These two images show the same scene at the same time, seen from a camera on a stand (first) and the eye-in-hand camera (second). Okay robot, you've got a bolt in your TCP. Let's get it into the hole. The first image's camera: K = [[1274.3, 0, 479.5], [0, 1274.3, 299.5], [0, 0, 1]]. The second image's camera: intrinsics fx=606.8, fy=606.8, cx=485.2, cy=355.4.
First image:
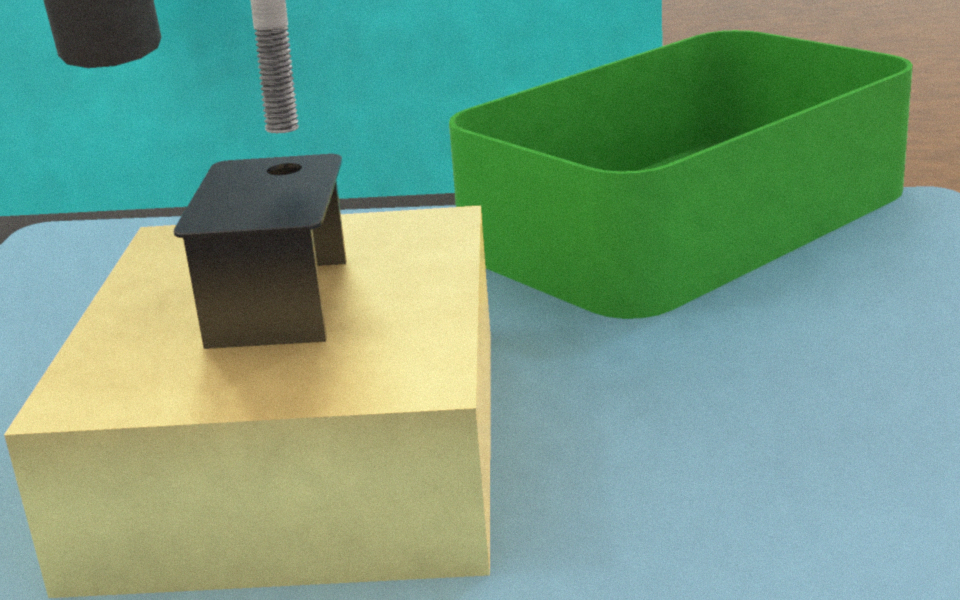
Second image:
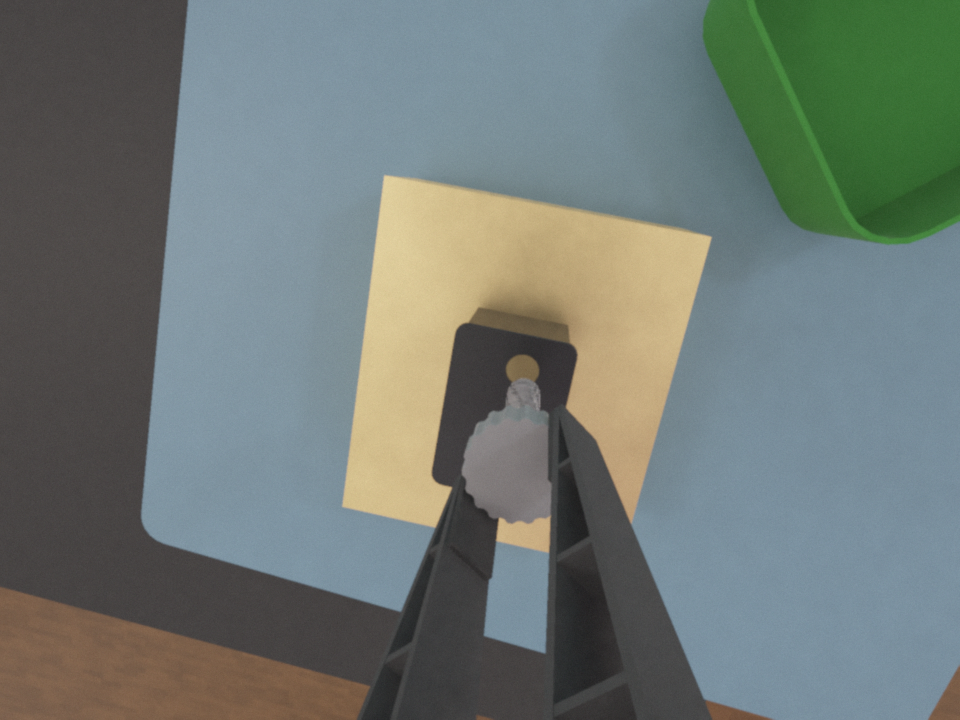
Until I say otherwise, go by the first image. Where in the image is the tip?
(282, 129)
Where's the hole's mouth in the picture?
(284, 169)
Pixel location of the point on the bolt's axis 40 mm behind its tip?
(269, 15)
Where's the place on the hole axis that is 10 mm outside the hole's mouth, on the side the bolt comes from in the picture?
(280, 142)
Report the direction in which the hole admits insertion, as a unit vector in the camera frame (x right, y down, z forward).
[0.07, 0.90, 0.43]
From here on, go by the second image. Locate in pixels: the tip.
(523, 393)
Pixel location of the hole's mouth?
(522, 370)
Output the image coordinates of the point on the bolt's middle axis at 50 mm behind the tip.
(520, 440)
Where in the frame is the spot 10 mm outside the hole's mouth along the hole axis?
(520, 378)
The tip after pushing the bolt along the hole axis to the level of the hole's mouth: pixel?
(525, 380)
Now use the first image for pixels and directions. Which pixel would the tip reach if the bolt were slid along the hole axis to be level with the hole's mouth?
(288, 172)
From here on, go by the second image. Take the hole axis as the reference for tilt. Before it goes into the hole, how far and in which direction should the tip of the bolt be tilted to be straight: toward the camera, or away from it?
3° toward the camera
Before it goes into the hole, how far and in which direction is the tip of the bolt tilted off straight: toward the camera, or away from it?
3° away from the camera
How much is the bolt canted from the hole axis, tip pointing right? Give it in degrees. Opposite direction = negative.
-1
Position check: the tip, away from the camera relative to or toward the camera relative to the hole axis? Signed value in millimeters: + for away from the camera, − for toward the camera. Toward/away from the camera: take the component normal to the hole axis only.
3.6
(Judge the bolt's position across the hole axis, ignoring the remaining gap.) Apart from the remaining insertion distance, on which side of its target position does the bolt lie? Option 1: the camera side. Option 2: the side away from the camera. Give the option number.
2
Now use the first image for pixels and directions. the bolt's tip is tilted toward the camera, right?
yes
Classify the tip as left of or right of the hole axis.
Right
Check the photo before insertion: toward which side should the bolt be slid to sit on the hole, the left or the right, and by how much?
The left, 1.3 mm
